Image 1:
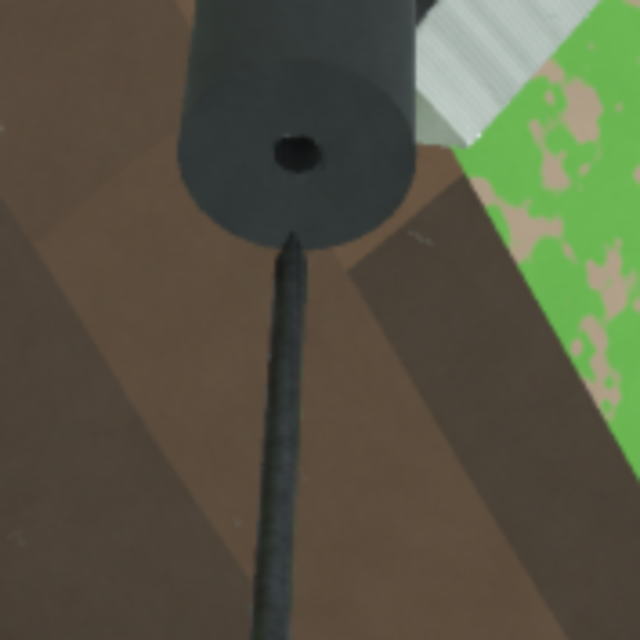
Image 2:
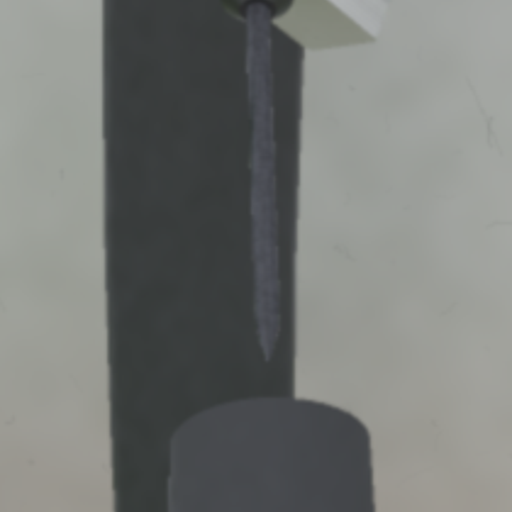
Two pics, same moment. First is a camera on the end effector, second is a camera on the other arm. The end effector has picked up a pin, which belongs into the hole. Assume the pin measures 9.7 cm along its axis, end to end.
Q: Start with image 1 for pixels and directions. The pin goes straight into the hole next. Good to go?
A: Yes. It's lined up and straight, so slide it straight in.
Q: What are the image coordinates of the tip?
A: [293, 232]
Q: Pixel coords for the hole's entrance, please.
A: [297, 158]
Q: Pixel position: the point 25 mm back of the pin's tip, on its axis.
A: [276, 533]
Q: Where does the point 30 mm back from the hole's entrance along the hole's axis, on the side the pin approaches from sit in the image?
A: [278, 499]
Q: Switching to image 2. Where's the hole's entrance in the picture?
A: [271, 445]
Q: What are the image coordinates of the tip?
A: [268, 359]
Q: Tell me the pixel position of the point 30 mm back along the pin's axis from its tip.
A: [259, 62]
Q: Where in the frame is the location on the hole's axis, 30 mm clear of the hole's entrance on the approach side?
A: [261, 130]
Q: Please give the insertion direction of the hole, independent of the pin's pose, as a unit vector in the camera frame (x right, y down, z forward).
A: [0.06, 0.86, -0.50]
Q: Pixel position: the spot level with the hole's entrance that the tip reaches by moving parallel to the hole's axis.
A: [271, 445]
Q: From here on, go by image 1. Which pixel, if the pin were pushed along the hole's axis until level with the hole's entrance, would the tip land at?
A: [297, 158]
